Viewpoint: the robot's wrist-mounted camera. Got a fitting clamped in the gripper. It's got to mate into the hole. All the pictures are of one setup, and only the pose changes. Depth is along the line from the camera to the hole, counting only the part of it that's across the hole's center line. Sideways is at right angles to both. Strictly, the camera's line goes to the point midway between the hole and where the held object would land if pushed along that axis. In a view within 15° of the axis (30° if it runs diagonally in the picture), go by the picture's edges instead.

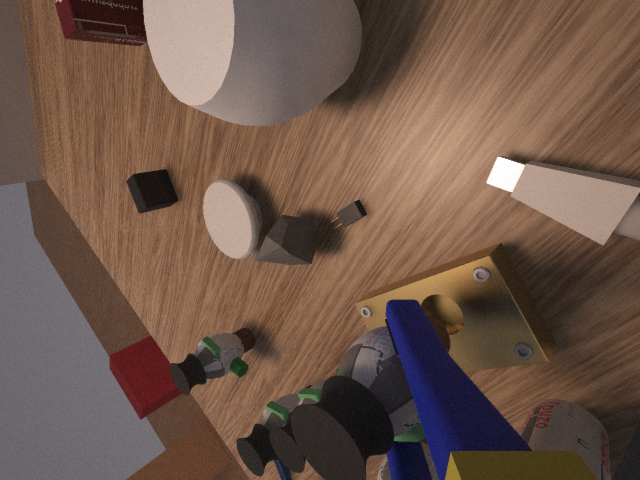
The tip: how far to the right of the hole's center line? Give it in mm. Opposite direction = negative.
+1.3
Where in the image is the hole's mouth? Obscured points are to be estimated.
[441, 315]
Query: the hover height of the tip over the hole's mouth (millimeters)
18.8 mm

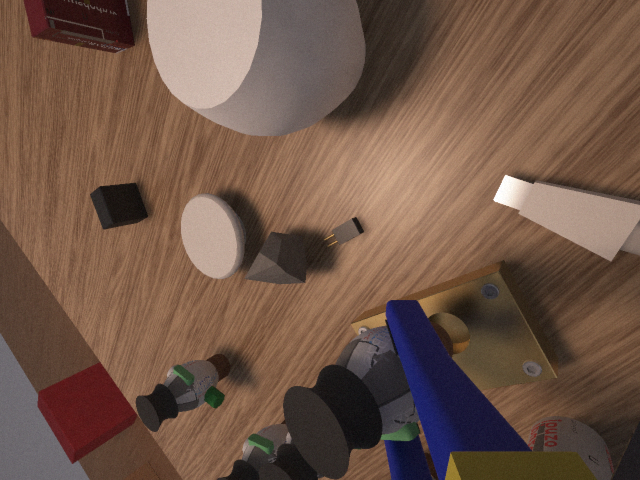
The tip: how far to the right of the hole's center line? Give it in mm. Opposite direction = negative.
-0.8
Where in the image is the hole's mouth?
[446, 333]
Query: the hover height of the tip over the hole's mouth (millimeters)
16.9 mm

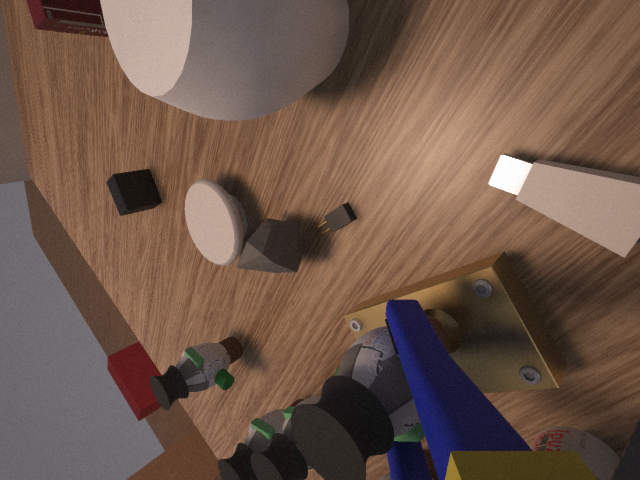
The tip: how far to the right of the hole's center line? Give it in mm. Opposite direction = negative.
-1.6
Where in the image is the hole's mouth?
[437, 331]
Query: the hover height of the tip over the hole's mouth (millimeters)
3.5 mm
